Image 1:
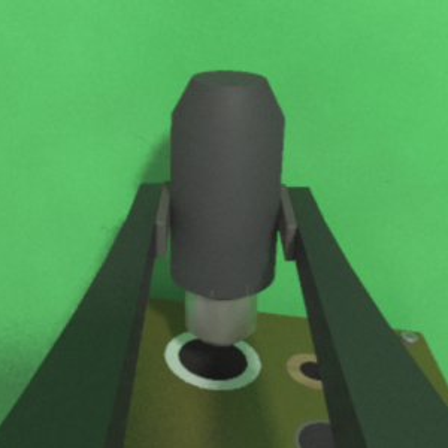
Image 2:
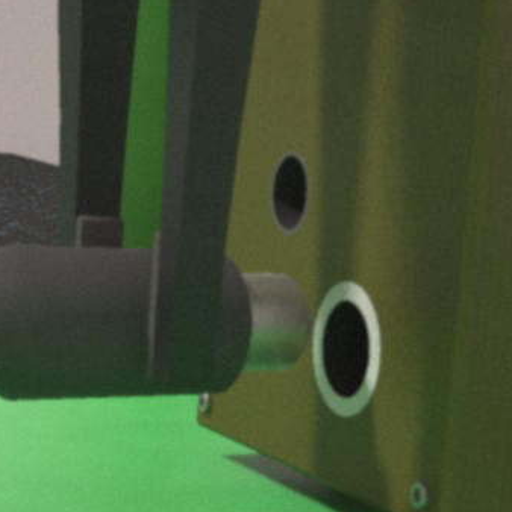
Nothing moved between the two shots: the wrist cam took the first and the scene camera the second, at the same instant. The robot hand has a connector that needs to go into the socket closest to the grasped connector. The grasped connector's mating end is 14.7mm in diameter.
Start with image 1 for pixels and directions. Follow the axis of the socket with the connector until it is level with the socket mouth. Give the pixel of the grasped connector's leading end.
(214, 370)
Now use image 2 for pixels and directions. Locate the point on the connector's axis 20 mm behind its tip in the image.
(177, 322)
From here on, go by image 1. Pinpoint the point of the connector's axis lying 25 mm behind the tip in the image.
(224, 221)
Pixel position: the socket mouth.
(212, 358)
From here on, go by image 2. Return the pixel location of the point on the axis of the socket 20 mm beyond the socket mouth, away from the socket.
(228, 348)
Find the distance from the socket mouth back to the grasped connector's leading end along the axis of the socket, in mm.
9.6
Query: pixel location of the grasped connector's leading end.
(292, 322)
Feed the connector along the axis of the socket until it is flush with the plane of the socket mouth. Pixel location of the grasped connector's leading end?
(346, 323)
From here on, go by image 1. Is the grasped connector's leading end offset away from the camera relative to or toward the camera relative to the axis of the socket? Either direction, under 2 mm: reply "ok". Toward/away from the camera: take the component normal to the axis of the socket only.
Toward
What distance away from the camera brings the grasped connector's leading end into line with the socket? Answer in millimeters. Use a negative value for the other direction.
4.0
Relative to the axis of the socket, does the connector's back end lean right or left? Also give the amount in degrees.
6° left
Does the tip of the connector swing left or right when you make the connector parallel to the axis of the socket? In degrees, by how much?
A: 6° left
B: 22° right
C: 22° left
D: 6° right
A
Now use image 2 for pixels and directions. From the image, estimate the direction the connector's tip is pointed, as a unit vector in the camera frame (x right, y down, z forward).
[0.79, -0.01, 0.62]
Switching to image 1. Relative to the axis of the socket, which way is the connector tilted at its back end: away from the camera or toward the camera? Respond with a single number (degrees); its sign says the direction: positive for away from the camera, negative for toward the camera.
-1
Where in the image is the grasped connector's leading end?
(220, 331)
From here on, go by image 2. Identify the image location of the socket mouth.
(345, 349)
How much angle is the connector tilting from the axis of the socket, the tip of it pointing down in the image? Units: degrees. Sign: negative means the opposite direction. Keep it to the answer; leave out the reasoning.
-1
